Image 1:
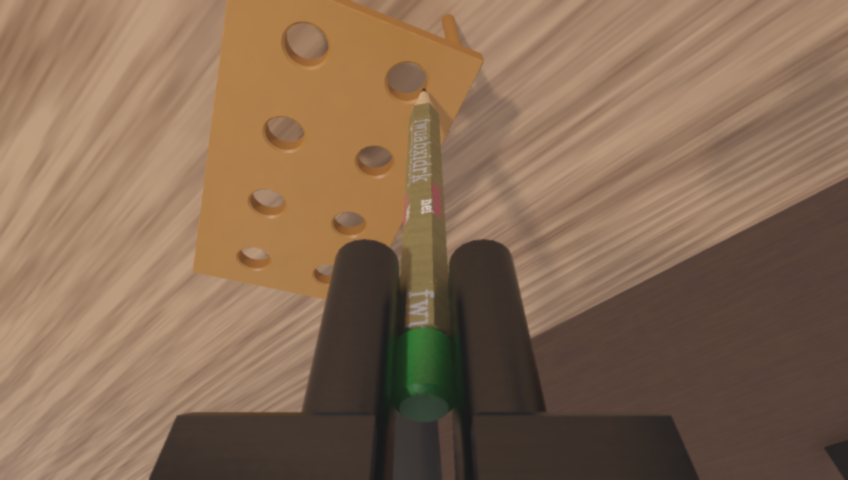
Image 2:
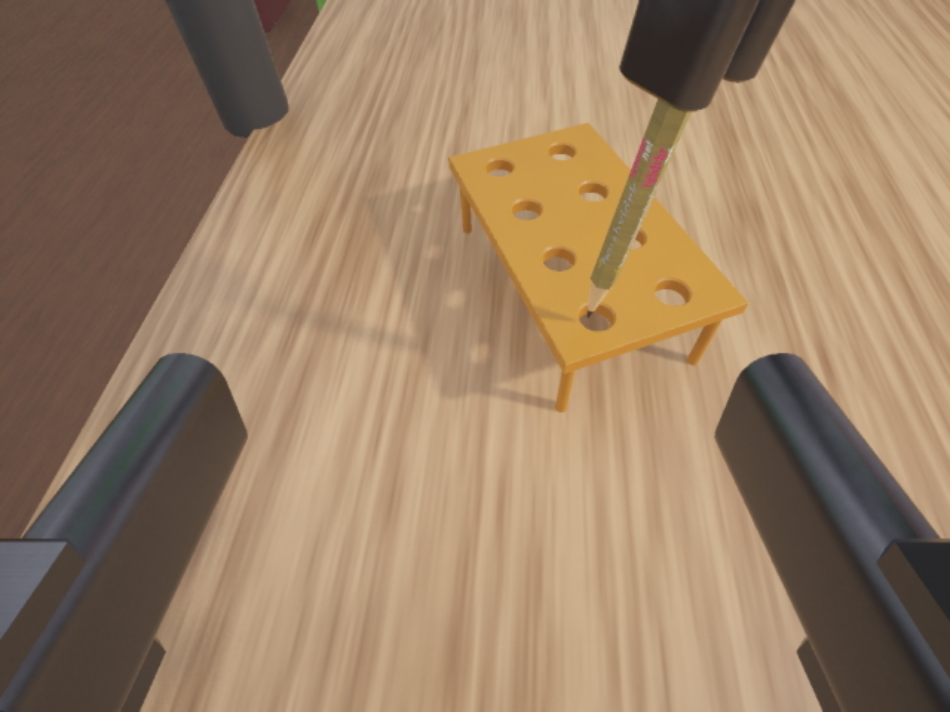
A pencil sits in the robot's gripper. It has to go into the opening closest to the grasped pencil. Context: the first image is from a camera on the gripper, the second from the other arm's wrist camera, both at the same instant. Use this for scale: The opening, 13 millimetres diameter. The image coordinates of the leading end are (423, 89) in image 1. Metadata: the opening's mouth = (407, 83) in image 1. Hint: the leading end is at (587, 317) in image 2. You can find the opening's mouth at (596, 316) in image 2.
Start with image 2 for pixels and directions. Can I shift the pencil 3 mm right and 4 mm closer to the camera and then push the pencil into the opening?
Not yet. That move goes the wrong way. Tilt the pencil's rear end 6.2° left, pivoting on its leading end. Move the pencil 3 mm right and 4 mm farther from the camera. Then guide it straight in.
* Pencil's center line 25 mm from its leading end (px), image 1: (423, 123)
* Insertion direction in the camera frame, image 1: [-0.06, -0.69, 0.72]
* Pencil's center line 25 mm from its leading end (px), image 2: (607, 270)
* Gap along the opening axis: 3 mm
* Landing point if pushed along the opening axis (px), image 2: (586, 323)
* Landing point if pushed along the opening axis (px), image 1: (423, 84)

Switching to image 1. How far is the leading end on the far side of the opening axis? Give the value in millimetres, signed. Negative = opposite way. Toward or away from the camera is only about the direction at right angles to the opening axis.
1

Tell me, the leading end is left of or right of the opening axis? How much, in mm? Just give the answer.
5 mm right

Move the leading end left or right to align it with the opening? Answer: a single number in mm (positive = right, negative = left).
-5

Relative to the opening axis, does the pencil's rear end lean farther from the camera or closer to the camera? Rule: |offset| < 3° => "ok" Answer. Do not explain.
Closer
